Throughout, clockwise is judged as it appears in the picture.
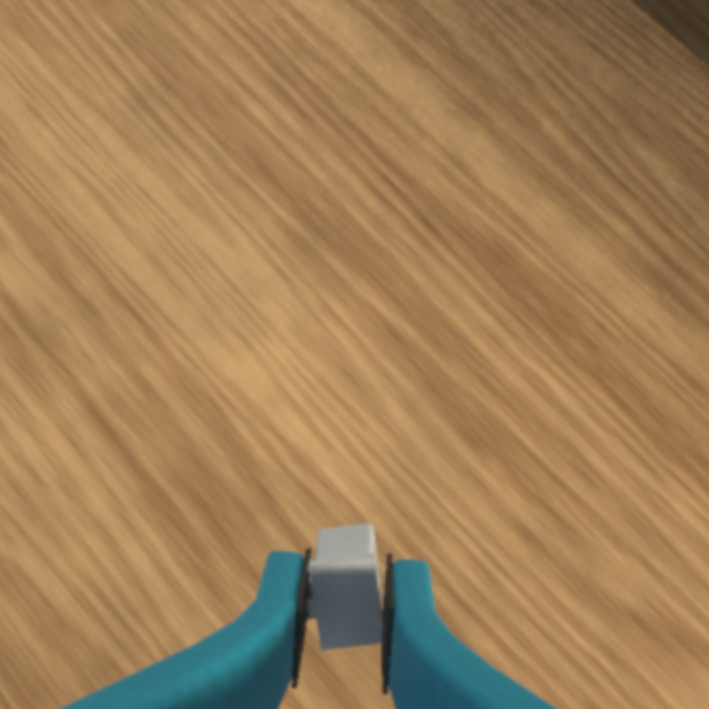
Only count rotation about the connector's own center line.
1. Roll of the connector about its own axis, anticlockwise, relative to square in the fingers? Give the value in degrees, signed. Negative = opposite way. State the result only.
12
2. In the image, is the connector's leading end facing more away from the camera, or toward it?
away
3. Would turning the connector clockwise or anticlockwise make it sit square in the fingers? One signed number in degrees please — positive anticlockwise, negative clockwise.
-12
